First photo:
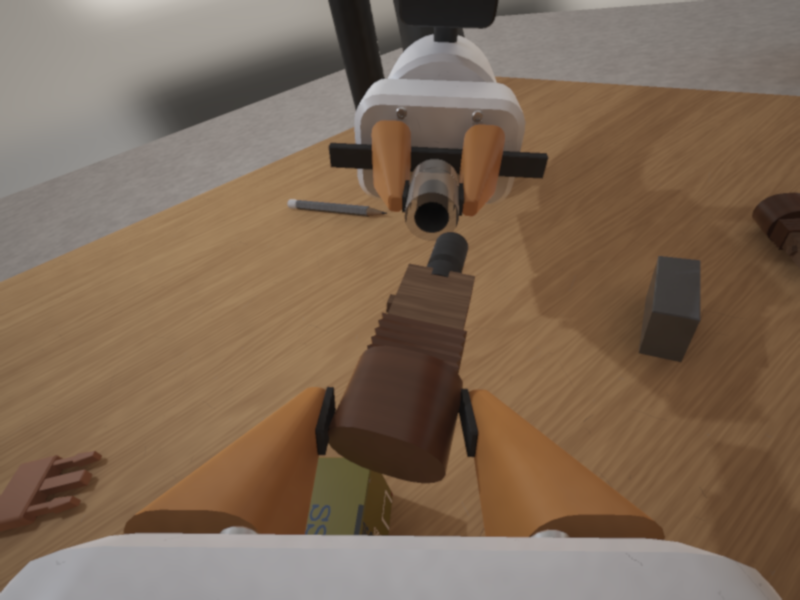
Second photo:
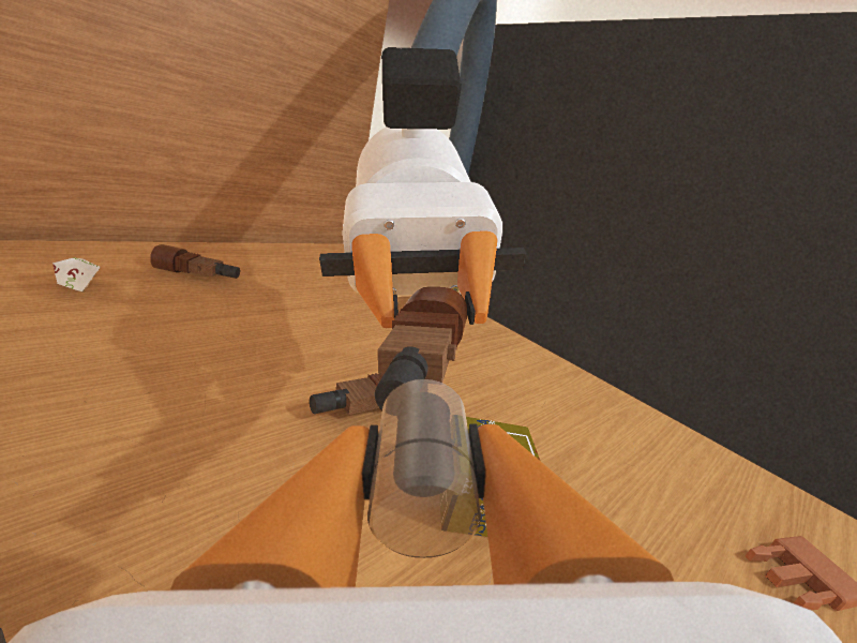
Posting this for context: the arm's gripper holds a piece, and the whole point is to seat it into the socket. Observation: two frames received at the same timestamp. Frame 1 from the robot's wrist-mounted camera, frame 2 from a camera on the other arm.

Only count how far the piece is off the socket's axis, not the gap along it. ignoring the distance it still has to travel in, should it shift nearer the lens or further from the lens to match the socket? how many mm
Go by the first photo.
nearer the lens, 3.9 mm
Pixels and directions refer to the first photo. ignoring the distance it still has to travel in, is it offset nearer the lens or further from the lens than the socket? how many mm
further from the lens, 3.9 mm
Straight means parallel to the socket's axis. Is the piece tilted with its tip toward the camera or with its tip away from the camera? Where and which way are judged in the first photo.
It's tilted 4° with its tip toward the camera.
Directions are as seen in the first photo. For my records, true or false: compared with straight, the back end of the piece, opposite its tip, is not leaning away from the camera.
False
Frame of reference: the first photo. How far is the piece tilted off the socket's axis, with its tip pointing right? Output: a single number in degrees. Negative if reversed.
11
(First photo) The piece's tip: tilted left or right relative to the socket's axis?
Right
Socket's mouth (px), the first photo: [431, 217]
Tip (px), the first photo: [452, 245]
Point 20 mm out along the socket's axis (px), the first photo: [429, 247]
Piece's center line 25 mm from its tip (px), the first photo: [436, 293]
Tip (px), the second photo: [394, 398]
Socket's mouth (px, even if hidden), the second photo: [423, 414]
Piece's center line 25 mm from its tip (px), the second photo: [413, 360]
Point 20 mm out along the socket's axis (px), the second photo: [423, 371]
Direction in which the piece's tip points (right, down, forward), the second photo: [-0.17, 0.34, -0.93]
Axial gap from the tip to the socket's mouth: 12.0 mm
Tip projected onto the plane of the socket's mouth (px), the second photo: [391, 426]
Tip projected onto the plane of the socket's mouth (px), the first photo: [452, 227]
